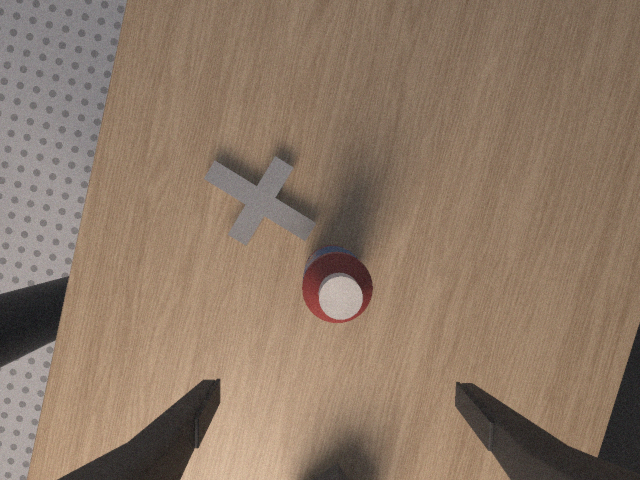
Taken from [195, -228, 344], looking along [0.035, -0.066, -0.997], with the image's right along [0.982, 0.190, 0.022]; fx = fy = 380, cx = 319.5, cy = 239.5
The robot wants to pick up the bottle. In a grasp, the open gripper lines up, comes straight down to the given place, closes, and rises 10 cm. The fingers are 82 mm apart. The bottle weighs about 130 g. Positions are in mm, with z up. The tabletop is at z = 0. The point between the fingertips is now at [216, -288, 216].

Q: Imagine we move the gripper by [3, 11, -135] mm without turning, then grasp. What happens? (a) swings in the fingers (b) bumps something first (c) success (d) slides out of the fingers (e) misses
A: c

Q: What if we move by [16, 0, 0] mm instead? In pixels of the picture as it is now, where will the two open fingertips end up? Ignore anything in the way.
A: [265, 398] and [498, 401]

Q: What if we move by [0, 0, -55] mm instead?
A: [247, 337] and [413, 340]

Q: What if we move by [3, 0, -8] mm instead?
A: [233, 381] and [453, 384]
